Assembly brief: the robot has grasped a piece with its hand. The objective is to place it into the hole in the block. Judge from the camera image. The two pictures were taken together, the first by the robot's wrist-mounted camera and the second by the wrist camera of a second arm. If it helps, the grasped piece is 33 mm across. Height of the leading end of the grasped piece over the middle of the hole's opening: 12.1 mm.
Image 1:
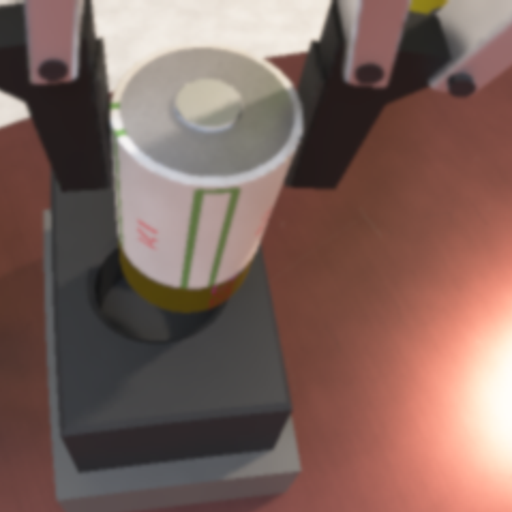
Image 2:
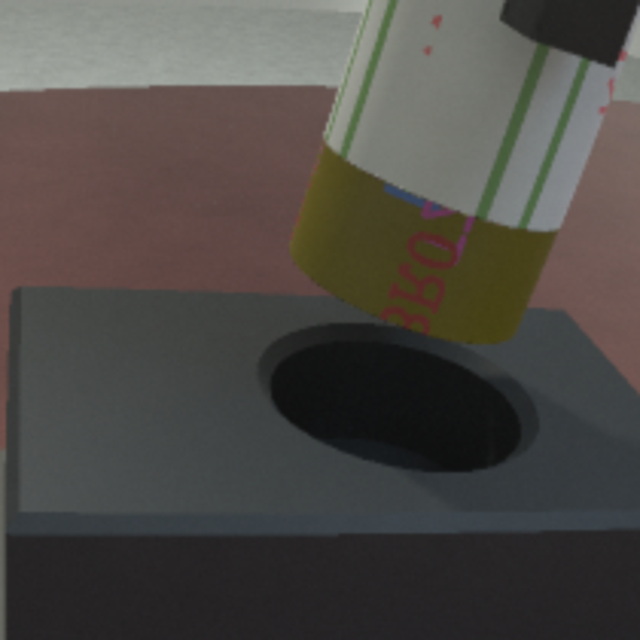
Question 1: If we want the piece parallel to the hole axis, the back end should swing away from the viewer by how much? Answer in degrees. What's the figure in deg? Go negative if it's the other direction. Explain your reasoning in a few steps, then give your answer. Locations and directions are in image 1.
Leading end at (185, 253)
50 mm back along its center line: (202, 142)
If it were straight, that would be at (193, 110)
The difference has a component of 28.8 px toward the viewer
At about 3.5 px/mm, that's 28.8 / 3.5 = 8.2 mm
Its back end leans asin(8.2 / 50) = 9° that way, so its leading end points away from the viewer
Final answer: 9
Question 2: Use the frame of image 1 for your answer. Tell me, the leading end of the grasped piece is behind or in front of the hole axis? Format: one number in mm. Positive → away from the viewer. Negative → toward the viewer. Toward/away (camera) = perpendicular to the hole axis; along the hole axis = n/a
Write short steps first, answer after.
Image 1: leading end at (185, 253), hole at (158, 280)
Image 2: leading end at (403, 286), hole at (399, 389)
Let g be the gap along the axis, d the offset away from image 1's camera, and s the offset to the right in image 1
s ≈ 6.9 mm
In image 1 it looks 6.8 mm out along the axis: 0.54 g + 0.84 d - 0.03 s = 6.8
In image 2 it looks 13.7 mm out along the axis: 0.88 g - 0.14 d + 0.45 s = 13.7
Solving: g = 12.1 mm, d = 0.5 mm
Final answer: 0.5
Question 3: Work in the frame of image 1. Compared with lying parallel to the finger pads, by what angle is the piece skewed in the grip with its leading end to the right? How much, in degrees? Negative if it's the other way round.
-2
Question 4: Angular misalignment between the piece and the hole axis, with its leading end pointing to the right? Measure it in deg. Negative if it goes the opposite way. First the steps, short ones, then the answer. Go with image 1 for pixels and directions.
Leading end at (185, 253)
50 mm back along its center line: (202, 142)
If it were straight, that would be at (193, 110)
The difference has a component of 9.5 px to the right
At about 5.38 px/mm, that's 9.5 / 5.38 = 1.8 mm
Its back end leans asin(1.8 / 50) = 2° that way, so its leading end points to the left
Final answer: -2
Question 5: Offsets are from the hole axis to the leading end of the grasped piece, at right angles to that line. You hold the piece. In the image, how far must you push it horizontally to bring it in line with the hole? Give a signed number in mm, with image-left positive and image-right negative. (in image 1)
+6.9 mm
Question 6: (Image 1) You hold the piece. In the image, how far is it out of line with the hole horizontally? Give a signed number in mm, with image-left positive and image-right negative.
-6.9 mm
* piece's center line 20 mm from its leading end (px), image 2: (453, 149)
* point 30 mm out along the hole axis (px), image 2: (444, 179)
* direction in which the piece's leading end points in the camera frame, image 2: [-0.25, 0.83, 0.50]
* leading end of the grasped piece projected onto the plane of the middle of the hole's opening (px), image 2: (387, 364)
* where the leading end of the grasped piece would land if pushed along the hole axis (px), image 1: (184, 278)
